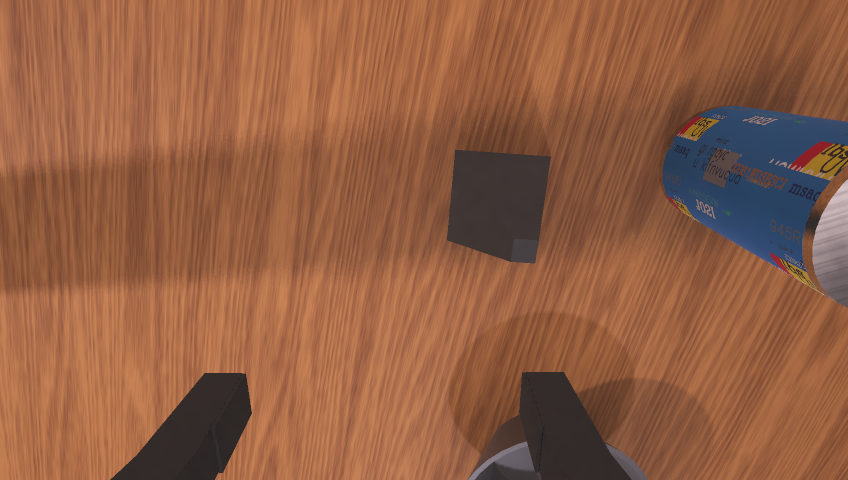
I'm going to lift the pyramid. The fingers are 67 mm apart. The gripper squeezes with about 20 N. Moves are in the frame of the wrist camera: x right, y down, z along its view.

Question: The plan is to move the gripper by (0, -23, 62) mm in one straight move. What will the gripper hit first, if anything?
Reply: Nothing

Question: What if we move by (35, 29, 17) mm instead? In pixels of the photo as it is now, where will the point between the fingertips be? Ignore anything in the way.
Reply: (514, 477)

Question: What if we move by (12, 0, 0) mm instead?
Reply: (435, 393)

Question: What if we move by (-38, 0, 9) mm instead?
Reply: (244, 382)

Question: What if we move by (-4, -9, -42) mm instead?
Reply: (336, 415)
